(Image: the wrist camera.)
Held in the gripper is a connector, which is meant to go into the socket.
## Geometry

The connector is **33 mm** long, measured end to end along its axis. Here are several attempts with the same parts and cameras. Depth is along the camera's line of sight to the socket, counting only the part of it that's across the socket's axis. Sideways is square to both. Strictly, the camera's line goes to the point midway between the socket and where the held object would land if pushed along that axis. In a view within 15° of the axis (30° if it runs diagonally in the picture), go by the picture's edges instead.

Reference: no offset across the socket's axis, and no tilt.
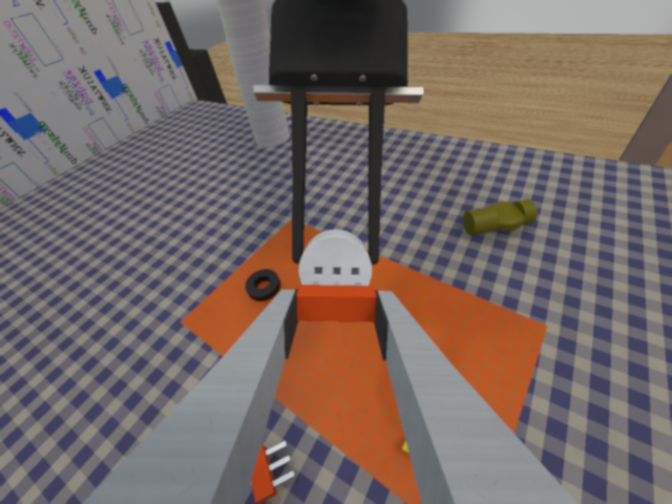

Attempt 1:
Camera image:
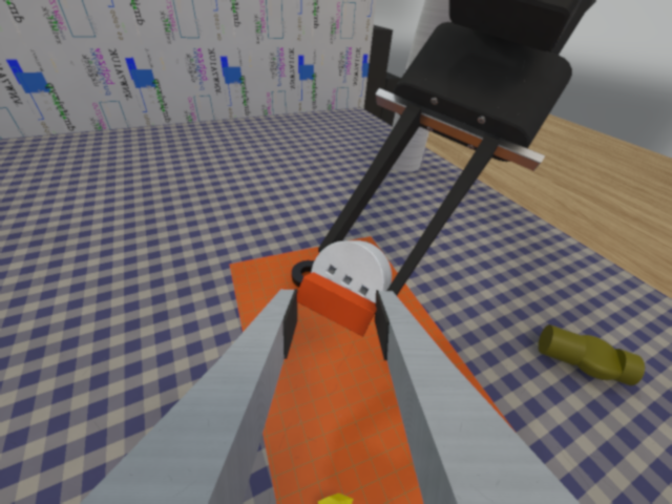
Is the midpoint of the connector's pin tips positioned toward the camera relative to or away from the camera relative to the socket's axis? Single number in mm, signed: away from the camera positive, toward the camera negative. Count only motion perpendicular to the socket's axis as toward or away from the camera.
-3.0
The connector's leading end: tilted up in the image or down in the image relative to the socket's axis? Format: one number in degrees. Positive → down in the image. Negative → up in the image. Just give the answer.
-6
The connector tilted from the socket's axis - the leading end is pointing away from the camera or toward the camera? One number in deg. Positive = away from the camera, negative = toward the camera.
6
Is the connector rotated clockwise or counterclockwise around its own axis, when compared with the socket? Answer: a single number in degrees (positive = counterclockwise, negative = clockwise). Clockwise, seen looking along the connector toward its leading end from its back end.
4
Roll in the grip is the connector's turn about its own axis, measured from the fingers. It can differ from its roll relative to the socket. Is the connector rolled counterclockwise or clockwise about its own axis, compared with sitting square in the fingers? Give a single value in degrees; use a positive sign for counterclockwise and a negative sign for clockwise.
-23
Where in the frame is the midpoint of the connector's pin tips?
(347, 290)
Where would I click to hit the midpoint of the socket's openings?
(346, 280)
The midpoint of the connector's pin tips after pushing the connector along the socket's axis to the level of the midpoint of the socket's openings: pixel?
(354, 287)

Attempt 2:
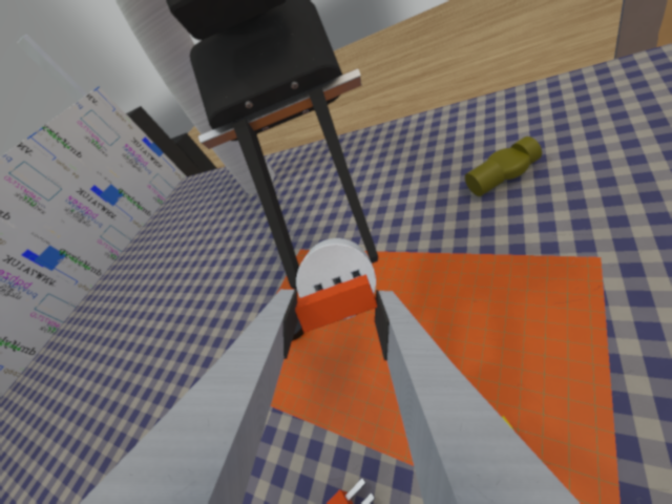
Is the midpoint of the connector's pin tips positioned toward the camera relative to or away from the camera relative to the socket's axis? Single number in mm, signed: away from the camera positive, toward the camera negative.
0.6
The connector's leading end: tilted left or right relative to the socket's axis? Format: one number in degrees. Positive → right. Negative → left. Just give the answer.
0
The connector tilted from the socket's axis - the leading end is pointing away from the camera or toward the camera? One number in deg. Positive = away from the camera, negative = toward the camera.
0
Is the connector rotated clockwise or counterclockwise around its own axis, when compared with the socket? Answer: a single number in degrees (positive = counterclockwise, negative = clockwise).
0
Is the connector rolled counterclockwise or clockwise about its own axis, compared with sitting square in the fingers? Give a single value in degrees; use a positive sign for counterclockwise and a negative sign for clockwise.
22
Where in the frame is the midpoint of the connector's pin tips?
(337, 287)
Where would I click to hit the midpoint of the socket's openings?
(337, 282)
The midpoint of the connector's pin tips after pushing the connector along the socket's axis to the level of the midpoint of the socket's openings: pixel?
(337, 283)

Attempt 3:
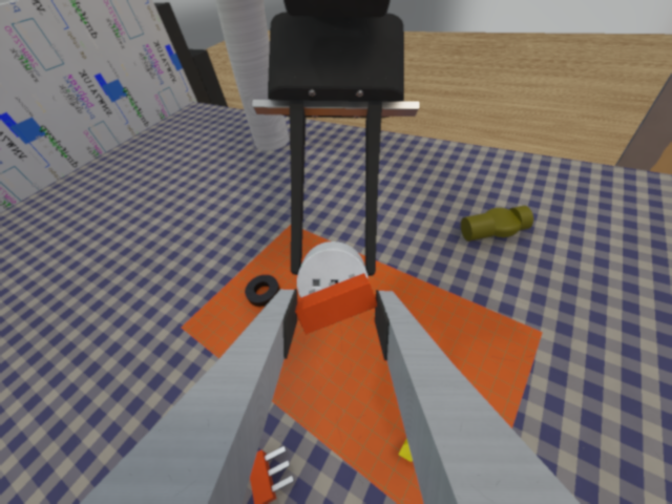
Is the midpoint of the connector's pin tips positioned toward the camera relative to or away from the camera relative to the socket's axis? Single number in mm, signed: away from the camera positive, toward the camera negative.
-9.4
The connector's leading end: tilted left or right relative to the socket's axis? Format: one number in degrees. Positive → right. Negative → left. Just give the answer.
-5
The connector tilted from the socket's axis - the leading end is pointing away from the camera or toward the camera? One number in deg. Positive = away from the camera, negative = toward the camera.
0
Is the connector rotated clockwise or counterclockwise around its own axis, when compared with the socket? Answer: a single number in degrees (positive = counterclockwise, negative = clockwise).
22
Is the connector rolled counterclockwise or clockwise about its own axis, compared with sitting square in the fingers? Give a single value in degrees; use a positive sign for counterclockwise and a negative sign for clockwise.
22
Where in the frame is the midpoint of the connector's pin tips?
(332, 284)
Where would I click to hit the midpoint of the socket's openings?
(334, 283)
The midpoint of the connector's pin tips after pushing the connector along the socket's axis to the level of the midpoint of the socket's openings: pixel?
(333, 270)

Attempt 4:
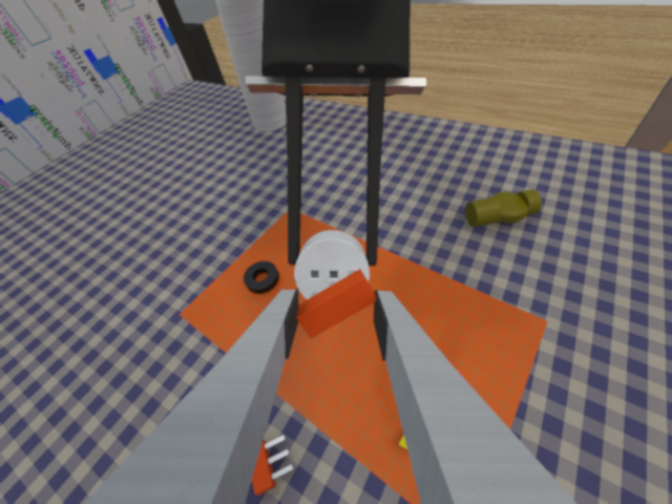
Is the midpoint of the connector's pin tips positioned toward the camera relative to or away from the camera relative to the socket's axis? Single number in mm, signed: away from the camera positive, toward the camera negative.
-2.0
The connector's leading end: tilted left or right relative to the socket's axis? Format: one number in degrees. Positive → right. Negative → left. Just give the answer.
-5
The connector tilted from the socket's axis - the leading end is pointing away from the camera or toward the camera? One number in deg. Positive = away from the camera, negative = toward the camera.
3
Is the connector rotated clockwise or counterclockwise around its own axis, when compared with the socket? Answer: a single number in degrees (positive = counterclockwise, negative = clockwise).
31
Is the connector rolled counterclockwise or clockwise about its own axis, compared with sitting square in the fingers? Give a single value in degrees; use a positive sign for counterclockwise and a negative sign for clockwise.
31
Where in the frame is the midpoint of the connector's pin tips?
(333, 284)
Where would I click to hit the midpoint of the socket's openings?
(333, 275)
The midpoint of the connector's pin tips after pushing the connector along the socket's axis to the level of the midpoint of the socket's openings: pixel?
(333, 272)

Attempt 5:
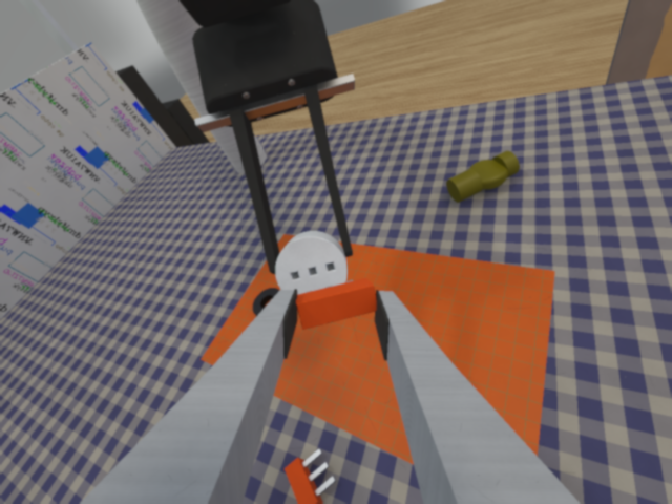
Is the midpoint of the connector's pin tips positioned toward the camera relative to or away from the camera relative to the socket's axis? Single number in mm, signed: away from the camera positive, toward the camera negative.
0.0
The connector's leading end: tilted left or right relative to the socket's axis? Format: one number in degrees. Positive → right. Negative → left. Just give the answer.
-7
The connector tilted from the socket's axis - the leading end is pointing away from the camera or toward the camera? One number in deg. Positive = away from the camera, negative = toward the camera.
6
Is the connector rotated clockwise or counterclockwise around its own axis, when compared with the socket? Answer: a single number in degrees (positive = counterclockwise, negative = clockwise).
-3
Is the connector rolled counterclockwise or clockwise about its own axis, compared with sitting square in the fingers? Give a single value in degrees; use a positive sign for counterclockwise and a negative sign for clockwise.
13
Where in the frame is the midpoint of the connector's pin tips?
(329, 288)
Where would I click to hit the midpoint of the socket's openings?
(312, 271)
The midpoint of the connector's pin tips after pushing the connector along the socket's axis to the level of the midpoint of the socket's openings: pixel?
(330, 274)

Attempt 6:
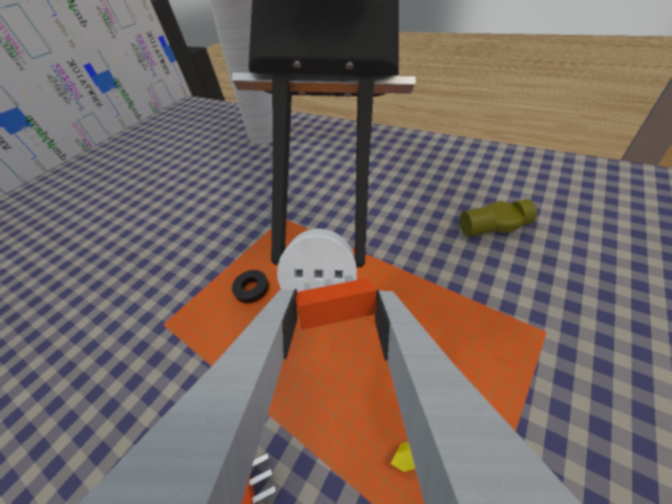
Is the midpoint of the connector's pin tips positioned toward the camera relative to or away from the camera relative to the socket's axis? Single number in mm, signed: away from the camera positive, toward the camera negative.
0.5
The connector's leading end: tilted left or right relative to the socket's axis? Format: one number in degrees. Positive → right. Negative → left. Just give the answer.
-11
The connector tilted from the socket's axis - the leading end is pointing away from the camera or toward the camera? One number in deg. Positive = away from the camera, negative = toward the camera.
-2
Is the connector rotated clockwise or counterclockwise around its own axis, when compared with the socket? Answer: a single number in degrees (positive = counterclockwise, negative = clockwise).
9
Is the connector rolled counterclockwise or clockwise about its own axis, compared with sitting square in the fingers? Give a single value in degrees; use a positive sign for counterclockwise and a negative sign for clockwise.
8
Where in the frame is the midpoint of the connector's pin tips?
(327, 282)
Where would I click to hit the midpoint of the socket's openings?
(318, 274)
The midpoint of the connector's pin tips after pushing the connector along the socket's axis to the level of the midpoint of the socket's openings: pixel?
(328, 276)

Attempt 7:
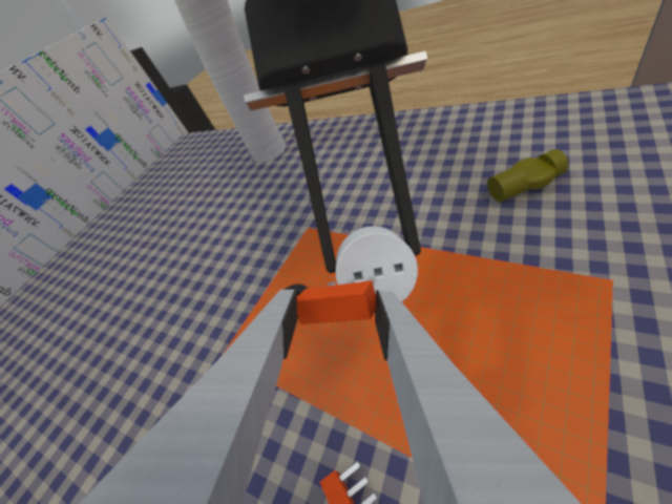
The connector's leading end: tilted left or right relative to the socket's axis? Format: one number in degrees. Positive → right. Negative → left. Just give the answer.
21
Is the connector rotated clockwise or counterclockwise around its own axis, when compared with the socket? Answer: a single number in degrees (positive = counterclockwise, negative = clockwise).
3
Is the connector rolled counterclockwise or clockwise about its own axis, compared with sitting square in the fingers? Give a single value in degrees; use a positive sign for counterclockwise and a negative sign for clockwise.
17
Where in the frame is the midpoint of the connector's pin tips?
(352, 282)
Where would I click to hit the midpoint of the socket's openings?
(378, 272)
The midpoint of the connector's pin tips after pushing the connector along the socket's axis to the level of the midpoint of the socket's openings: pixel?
(351, 278)
